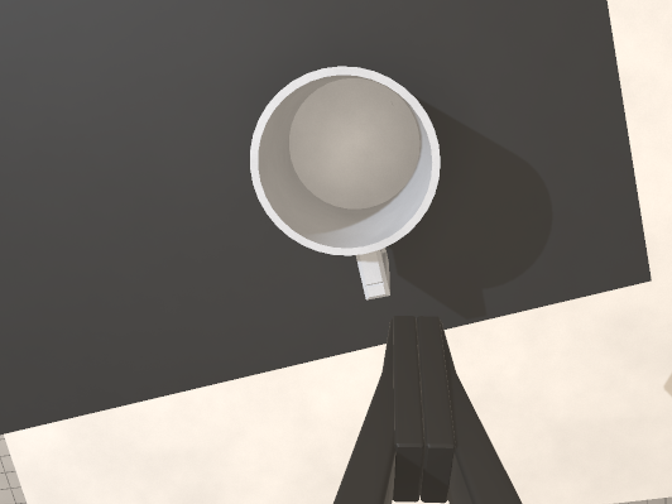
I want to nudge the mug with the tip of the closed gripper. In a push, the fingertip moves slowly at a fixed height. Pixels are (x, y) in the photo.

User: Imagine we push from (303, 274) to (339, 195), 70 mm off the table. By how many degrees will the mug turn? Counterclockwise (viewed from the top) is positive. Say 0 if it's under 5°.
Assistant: 0
